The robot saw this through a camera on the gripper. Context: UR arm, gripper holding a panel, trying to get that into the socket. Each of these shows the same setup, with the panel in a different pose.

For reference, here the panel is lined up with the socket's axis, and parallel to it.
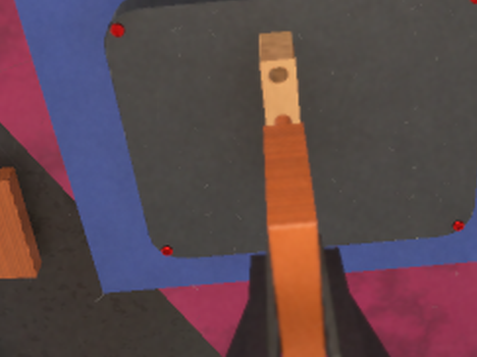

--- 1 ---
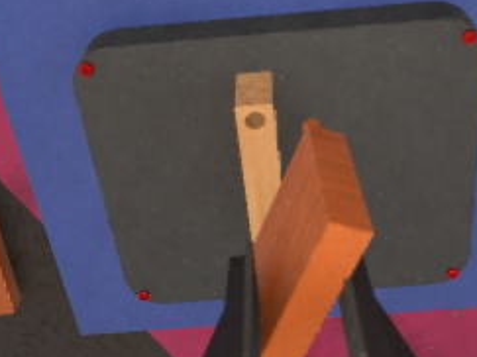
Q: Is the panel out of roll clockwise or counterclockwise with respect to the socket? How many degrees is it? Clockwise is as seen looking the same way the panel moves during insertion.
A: Clockwise, 25°

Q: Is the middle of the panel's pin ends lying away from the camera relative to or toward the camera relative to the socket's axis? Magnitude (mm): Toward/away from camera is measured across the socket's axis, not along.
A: Toward, 4 mm

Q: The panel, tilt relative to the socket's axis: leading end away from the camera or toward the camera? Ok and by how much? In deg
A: 0°

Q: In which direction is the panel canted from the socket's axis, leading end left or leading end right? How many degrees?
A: Left, 3°

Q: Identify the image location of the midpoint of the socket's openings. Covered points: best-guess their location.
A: [263, 188]

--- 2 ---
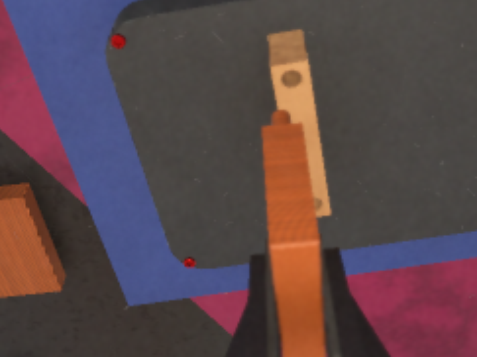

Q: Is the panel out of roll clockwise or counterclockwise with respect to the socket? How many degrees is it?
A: Clockwise, 4°

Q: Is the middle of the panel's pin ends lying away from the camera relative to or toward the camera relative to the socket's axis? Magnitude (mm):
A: Away, 1 mm

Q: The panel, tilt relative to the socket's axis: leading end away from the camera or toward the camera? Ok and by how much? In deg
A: Toward, 5°

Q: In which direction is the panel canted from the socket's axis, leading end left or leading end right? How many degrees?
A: 0°

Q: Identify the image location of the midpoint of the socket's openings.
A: [302, 146]

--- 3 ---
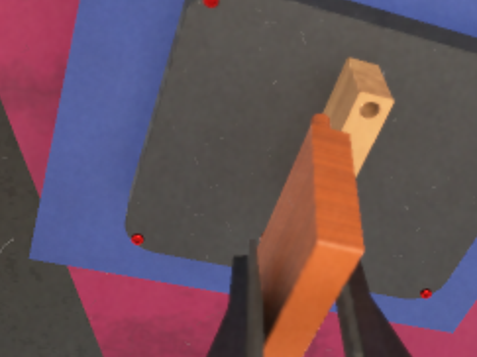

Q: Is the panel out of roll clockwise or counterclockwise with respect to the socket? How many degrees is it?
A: Counterclockwise, 2°

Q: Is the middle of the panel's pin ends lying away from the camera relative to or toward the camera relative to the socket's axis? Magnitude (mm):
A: Toward, 7 mm

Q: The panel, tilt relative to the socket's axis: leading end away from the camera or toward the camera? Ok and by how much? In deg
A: Toward, 3°

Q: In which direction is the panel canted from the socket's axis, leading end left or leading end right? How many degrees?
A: Right, 6°

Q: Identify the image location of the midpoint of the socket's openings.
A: [339, 174]

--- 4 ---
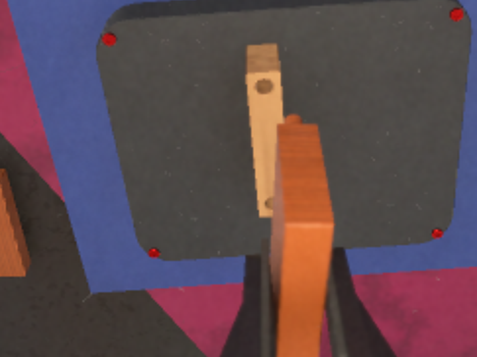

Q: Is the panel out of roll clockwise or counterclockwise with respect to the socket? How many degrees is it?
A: Clockwise, 6°

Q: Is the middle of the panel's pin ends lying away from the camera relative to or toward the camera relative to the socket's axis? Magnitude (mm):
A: Toward, 6 mm

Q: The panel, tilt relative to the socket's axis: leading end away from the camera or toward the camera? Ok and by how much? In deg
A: 0°

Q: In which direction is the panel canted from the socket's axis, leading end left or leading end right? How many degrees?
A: 0°

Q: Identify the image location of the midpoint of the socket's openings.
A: [269, 149]

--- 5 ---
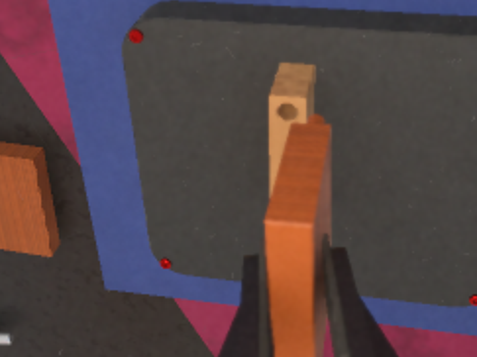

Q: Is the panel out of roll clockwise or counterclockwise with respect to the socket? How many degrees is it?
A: Counterclockwise, 2°

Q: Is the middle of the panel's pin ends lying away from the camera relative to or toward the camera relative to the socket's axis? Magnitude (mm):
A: Toward, 3 mm

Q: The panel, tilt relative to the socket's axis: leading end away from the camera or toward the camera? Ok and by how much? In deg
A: 0°

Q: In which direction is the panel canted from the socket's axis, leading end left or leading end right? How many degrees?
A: 0°

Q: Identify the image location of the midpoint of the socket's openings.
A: [287, 180]

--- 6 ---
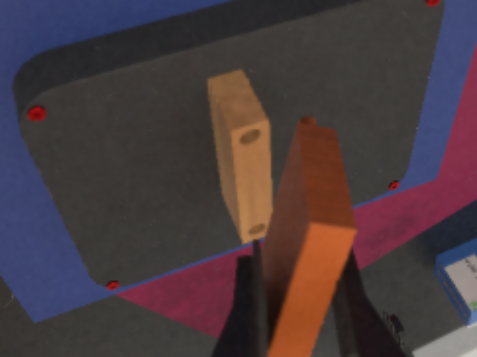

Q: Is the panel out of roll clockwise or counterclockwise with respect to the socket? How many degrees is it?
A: Clockwise, 17°

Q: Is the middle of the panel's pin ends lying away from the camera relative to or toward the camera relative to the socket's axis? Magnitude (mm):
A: 0 mm

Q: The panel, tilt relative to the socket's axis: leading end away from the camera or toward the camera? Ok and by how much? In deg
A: Away, 22°

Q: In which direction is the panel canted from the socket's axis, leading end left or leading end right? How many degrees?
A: Right, 14°

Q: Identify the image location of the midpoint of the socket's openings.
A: [254, 188]

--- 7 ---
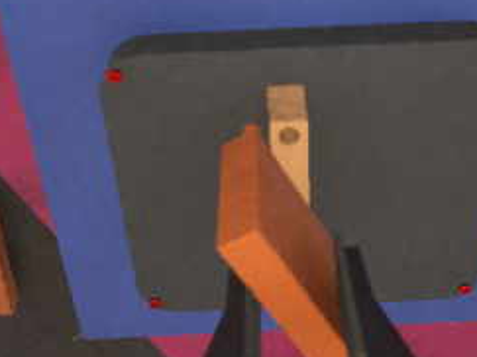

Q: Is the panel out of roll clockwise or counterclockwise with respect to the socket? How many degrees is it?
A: Counterclockwise, 27°

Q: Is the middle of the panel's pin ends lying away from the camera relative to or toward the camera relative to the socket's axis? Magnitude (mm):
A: Toward, 7 mm

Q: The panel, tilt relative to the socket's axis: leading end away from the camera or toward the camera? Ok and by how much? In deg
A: 0°

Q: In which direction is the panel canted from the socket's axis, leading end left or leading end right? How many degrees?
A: 0°

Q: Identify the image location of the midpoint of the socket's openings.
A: [290, 203]
